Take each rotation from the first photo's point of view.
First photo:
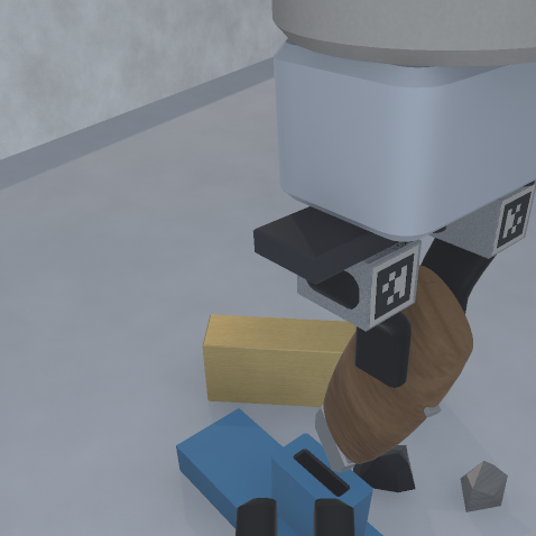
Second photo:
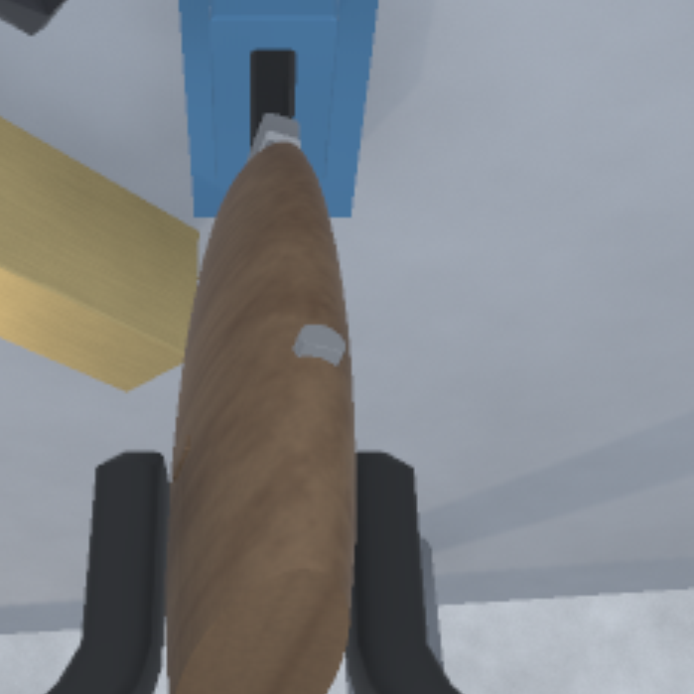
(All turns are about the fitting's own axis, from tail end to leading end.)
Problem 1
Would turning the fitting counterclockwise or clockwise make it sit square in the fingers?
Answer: counterclockwise
